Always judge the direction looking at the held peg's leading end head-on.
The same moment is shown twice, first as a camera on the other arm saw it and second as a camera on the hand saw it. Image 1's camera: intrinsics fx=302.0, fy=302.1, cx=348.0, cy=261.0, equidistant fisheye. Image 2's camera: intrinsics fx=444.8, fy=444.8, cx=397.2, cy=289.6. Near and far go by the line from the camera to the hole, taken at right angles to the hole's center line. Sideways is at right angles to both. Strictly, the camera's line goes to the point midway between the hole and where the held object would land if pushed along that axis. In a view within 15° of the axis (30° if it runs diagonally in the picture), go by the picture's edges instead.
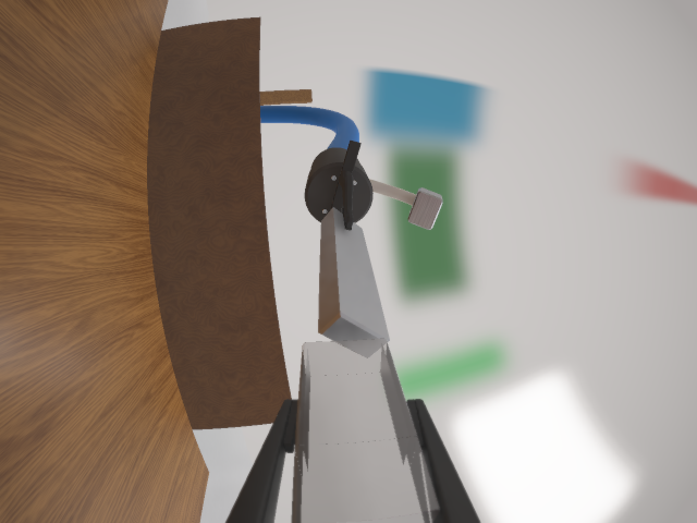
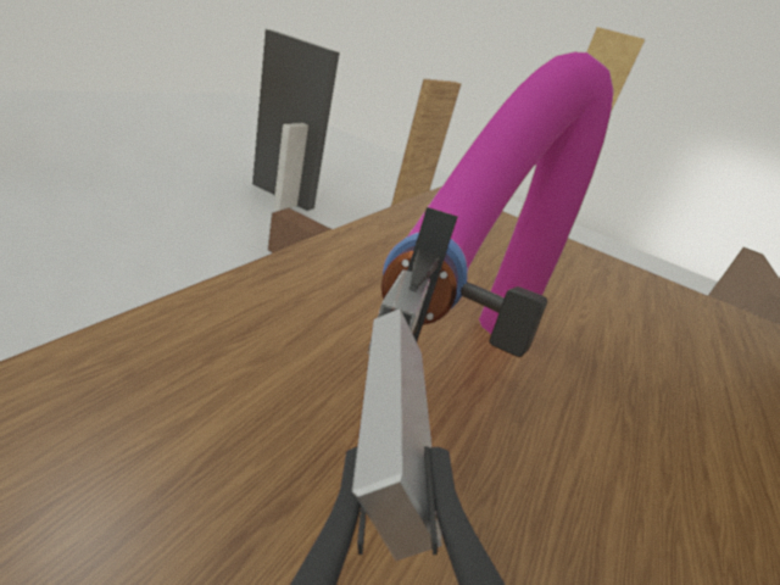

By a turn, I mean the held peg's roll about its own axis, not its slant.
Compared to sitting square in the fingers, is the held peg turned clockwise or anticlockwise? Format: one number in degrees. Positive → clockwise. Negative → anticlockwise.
24
